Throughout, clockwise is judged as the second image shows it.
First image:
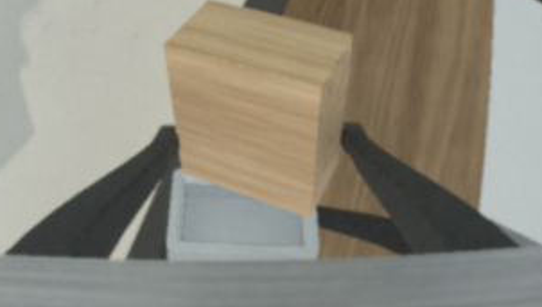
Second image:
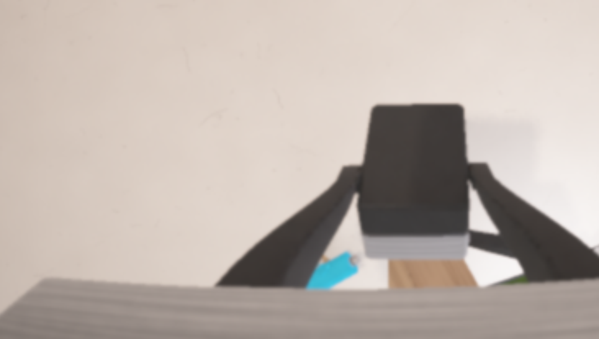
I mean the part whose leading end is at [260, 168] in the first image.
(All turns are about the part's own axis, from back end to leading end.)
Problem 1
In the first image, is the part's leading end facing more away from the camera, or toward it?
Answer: away

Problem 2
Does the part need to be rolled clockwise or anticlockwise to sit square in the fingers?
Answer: clockwise

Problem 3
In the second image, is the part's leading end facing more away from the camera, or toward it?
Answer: toward
